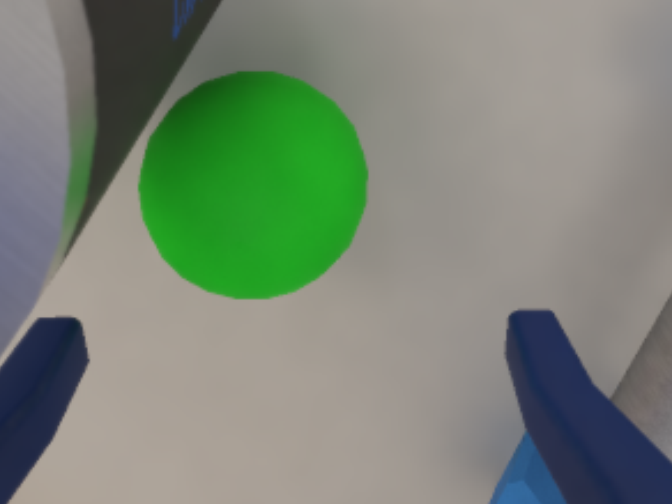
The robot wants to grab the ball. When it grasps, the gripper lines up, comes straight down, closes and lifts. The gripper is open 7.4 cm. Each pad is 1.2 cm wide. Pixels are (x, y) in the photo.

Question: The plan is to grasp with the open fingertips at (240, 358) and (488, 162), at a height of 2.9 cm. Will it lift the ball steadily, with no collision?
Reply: No.
